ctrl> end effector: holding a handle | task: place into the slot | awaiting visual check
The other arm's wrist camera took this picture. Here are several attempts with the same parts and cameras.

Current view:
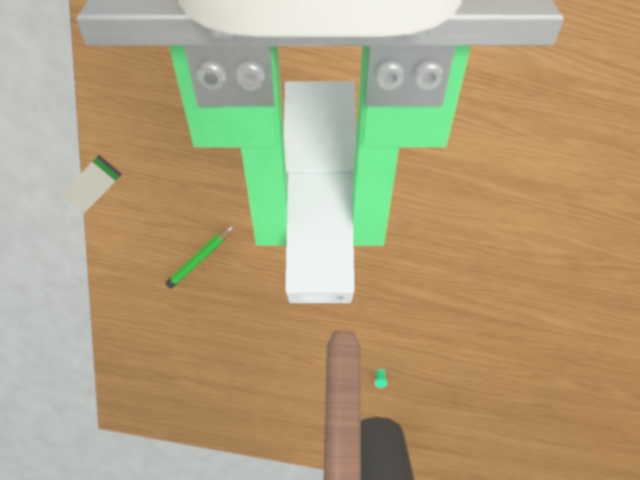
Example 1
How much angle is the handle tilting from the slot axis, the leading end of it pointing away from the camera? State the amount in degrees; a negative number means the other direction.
1
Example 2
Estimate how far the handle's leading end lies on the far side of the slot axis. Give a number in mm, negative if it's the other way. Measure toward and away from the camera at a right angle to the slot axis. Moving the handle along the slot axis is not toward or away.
-3
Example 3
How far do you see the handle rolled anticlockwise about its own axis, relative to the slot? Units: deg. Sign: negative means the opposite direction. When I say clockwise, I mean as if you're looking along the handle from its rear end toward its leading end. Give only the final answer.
-26
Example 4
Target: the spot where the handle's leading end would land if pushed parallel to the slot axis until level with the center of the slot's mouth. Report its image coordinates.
(343, 296)

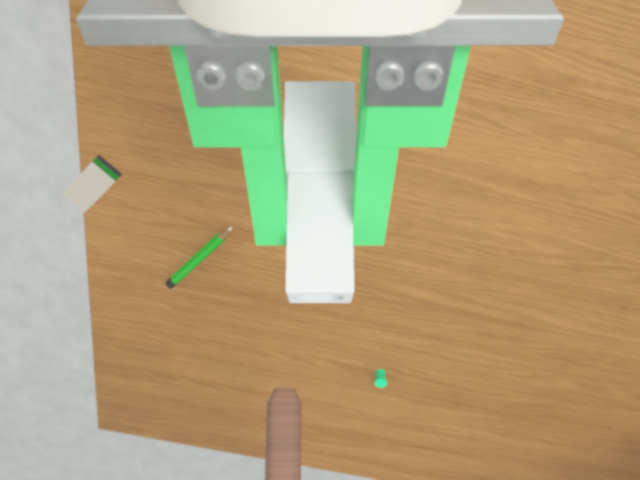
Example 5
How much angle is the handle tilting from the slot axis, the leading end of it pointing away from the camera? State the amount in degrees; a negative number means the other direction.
1
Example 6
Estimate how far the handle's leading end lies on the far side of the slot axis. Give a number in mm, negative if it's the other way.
8
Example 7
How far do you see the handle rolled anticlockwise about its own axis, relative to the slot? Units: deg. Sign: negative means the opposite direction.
0
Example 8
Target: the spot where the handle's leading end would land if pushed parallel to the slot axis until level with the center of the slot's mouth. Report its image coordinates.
(286, 303)

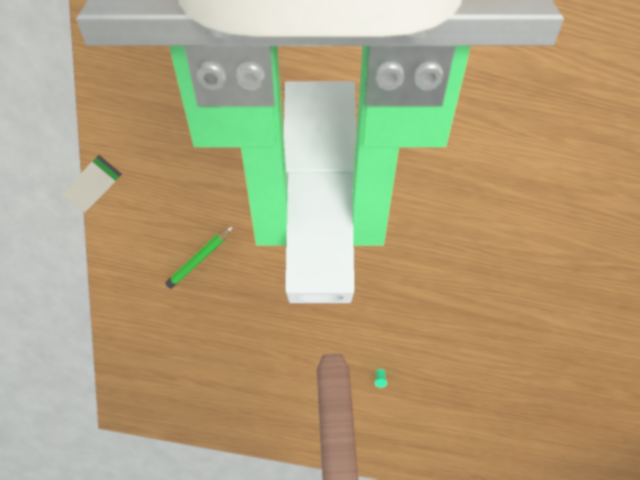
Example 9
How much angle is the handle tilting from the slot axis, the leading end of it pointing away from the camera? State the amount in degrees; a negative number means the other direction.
4
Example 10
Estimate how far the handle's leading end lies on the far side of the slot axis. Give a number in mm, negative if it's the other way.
10
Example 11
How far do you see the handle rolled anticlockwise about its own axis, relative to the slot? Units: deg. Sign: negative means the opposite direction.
0
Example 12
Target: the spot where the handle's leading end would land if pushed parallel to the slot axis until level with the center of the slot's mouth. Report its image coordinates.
(331, 304)

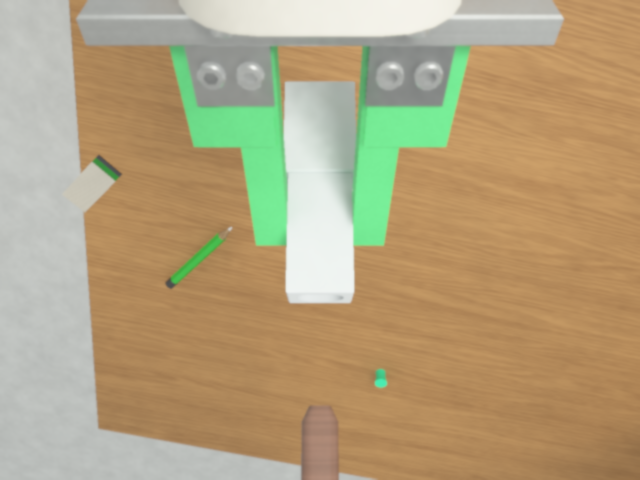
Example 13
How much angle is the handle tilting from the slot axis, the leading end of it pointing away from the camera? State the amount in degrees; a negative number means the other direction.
0
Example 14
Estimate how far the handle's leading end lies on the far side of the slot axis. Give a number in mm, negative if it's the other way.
0
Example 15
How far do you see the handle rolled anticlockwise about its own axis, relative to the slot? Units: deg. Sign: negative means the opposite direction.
0
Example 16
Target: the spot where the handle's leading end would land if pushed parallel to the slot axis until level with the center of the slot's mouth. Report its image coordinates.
(320, 297)

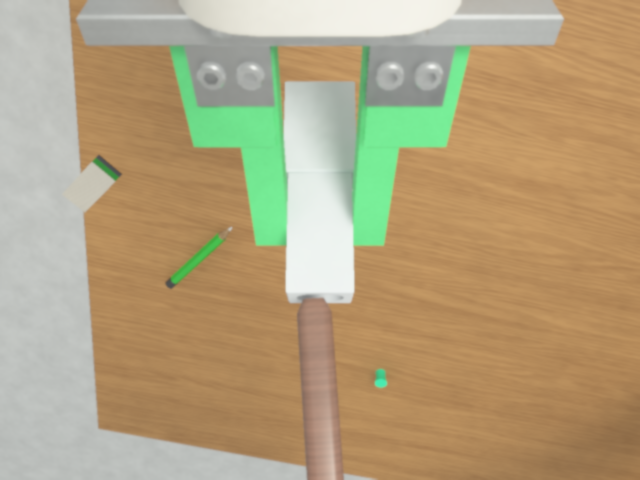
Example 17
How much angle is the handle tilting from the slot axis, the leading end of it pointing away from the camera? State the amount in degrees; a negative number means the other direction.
-9
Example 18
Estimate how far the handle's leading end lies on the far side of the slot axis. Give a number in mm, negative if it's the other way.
-4
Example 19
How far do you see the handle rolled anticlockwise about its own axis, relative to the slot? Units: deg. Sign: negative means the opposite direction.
0
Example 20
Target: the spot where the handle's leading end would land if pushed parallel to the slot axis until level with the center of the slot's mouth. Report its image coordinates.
(313, 295)

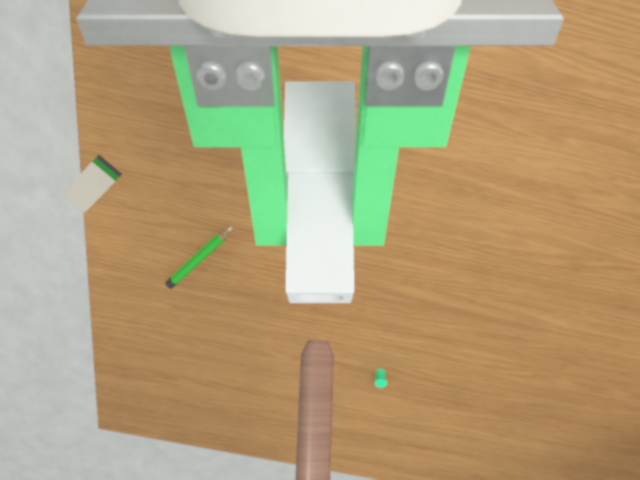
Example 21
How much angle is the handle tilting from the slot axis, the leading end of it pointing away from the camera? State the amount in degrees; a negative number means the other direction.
-6
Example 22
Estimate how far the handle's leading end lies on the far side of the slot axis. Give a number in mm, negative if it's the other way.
4
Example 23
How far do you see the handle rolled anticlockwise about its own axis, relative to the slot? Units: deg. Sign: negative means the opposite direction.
-22
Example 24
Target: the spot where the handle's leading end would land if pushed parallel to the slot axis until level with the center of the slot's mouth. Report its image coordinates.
(318, 300)

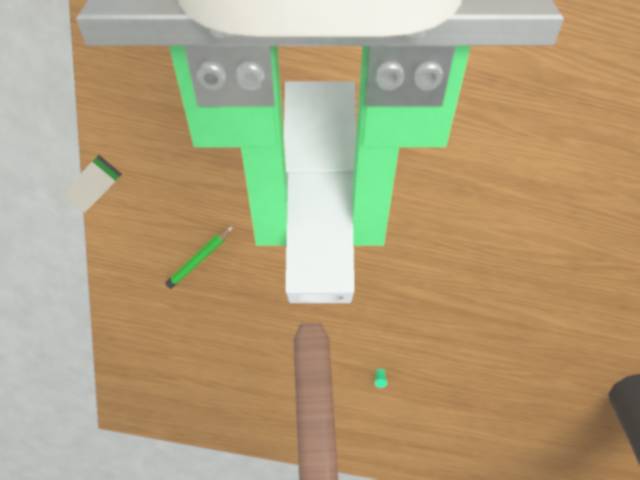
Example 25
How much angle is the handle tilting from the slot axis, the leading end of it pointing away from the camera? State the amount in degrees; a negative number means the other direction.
0
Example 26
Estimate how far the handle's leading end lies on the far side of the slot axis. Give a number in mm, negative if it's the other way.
-6
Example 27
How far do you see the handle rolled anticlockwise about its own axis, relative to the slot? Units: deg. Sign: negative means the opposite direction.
7
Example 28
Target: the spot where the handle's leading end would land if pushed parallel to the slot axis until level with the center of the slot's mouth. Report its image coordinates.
(310, 293)

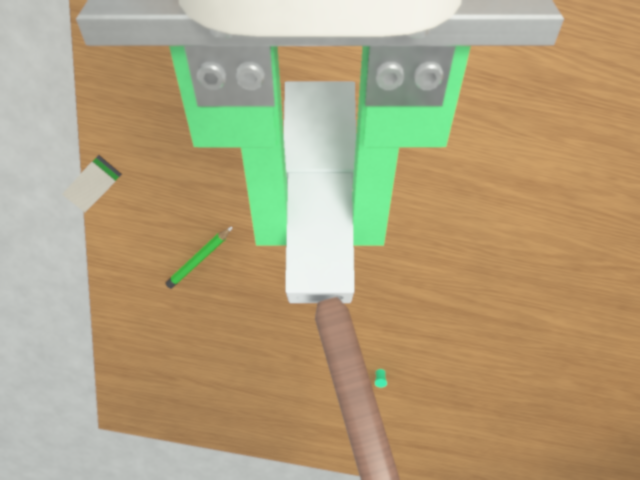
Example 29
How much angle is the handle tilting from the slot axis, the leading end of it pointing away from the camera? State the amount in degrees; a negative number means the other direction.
-6
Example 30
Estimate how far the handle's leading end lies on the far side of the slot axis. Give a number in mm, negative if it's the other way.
-5
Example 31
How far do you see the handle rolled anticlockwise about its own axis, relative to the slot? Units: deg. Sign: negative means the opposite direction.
0
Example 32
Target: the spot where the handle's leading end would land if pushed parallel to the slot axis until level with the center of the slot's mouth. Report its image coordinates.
(327, 294)
